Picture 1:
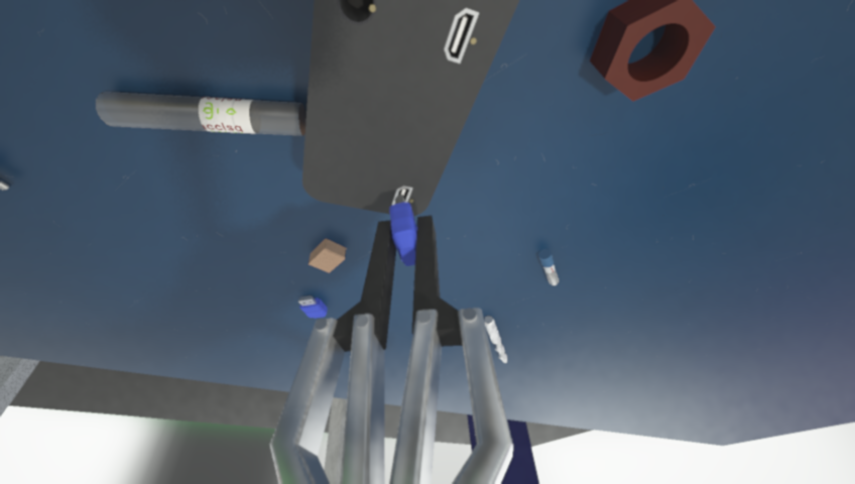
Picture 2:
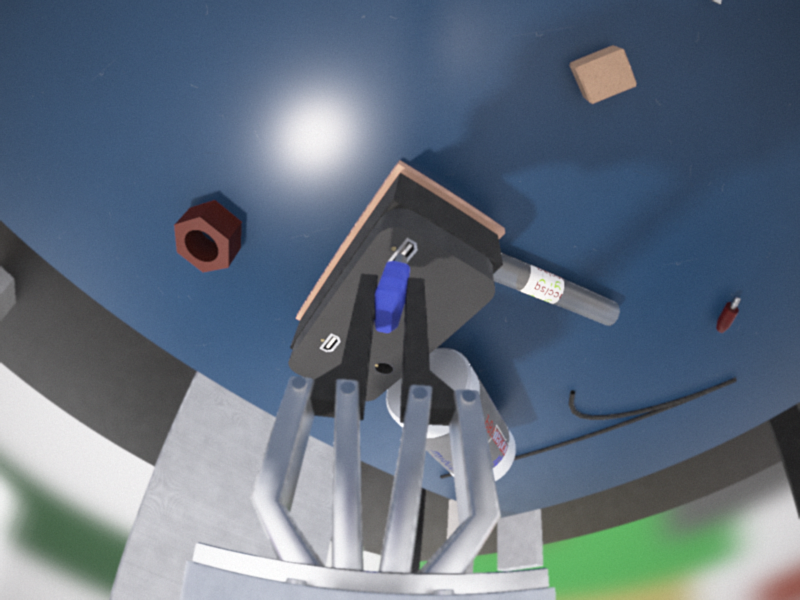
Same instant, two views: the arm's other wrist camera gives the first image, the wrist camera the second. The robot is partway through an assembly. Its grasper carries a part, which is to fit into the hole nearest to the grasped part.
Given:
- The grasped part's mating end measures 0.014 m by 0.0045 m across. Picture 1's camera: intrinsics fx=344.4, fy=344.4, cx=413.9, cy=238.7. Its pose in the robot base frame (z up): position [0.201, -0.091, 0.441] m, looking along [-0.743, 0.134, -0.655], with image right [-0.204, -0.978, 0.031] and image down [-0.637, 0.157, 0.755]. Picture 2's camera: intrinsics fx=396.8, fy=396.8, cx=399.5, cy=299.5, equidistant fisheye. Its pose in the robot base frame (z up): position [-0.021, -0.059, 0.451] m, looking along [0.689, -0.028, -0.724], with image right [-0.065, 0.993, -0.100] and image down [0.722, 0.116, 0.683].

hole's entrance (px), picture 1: [401, 198]
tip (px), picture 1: [401, 205]
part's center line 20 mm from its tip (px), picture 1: [406, 234]
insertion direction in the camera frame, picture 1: [-0.03, -0.75, 0.66]
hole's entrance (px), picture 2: [403, 254]
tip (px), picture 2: [401, 266]
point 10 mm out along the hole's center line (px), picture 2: [401, 268]
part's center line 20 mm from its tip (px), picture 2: [391, 297]
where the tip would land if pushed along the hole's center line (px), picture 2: [402, 257]
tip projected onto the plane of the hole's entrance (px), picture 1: [401, 196]
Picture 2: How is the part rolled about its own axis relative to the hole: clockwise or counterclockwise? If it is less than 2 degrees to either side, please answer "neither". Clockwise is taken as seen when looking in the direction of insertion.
counterclockwise
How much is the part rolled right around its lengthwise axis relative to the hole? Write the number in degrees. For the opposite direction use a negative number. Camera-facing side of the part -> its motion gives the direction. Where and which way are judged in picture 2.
-28
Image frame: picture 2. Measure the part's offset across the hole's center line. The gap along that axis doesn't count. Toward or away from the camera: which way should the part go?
Toward the camera
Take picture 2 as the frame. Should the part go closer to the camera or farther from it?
Closer
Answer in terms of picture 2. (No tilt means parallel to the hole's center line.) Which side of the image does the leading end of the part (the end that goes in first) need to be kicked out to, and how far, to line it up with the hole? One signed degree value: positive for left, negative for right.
6°
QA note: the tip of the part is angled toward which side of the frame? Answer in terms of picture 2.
Right
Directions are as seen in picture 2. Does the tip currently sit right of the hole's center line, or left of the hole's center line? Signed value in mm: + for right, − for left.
0
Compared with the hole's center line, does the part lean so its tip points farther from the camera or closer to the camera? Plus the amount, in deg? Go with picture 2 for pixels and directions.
1 degree closer
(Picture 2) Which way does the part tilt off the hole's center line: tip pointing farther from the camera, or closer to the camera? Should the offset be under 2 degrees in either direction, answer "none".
none
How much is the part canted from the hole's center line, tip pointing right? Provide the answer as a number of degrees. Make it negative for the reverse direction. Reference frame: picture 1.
-6
